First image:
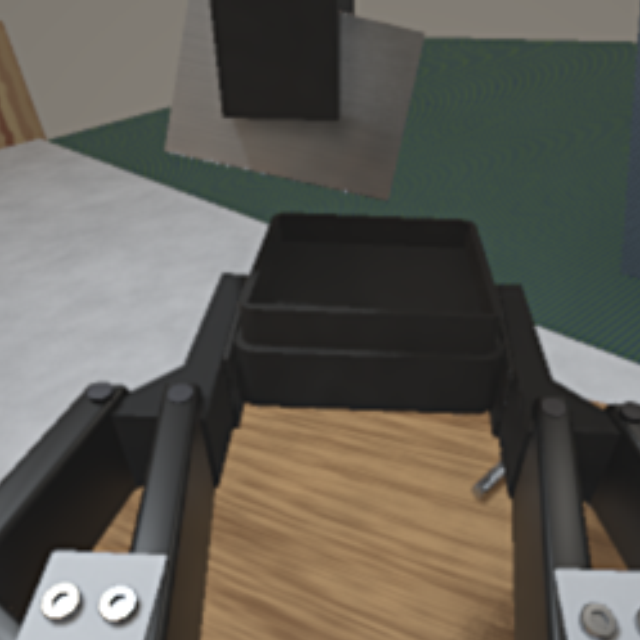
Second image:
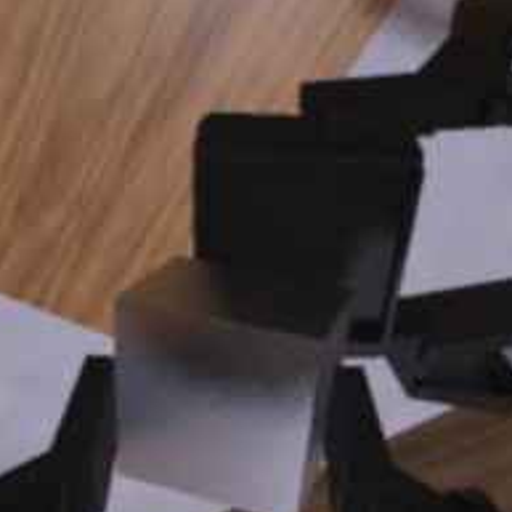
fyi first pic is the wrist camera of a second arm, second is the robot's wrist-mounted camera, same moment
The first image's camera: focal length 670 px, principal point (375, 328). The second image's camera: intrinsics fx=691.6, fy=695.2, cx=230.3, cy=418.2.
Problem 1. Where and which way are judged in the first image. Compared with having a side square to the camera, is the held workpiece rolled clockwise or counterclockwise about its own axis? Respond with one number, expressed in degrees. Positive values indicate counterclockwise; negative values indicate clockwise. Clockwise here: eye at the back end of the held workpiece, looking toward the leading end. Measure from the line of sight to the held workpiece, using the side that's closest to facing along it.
-6
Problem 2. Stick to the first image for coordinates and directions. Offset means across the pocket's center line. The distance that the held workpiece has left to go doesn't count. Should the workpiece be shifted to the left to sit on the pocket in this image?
No
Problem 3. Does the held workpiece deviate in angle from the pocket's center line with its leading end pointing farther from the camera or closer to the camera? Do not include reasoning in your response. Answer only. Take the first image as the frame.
closer
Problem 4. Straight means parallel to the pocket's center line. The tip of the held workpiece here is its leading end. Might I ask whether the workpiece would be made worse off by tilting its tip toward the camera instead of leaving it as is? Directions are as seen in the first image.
Yes
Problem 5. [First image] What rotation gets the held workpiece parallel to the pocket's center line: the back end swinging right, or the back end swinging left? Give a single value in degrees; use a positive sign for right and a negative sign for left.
-11
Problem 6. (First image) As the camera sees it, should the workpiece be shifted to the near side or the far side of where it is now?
the near side
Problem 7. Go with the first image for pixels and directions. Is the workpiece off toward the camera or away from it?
away
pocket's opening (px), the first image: (372, 257)
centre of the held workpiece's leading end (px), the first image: (289, 179)
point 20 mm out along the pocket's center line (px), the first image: (376, 174)
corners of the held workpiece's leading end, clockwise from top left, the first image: (164, 151), (388, 201), (381, 200), (213, 162)
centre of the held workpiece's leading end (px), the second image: (254, 356)
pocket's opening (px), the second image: (301, 260)
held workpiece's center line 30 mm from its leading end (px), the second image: (213, 408)
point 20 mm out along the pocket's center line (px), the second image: (306, 301)
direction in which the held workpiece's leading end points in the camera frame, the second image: [0.34, -0.47, 0.82]
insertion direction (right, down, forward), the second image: [0.02, -0.66, 0.75]
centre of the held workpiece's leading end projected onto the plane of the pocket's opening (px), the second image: (254, 325)
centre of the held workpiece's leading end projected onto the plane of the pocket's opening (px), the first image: (290, 235)
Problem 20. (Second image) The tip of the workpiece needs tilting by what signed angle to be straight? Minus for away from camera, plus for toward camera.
+13°
